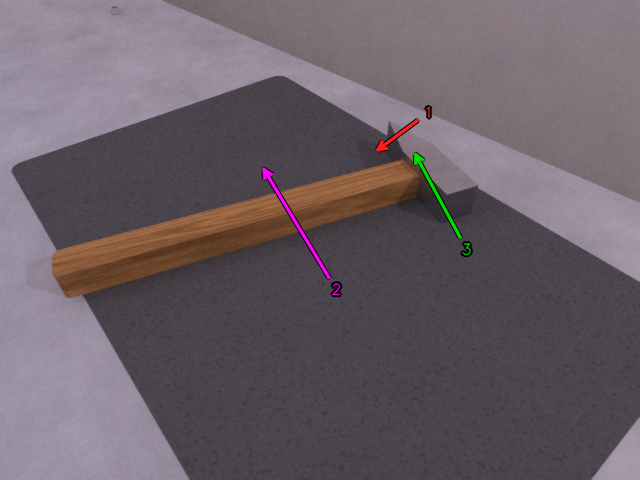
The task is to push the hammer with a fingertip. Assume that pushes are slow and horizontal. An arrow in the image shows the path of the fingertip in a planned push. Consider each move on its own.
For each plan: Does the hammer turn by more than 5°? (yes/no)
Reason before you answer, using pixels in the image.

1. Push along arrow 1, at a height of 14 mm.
Center of mass: (405, 179)
Path: (417, 120) to (377, 149)
Looking along the push, its line passes 33 mm right of the center of mass.
Pushing on the right turns it counterclockwise.
Answer: yes

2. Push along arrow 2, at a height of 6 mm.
Center of mass: (405, 179)
Path: (329, 277) to (264, 169)
Looking along the push, its line passes 83 mm left of the center of mass.
Pushing on the left turns it clockwise.
Answer: yes
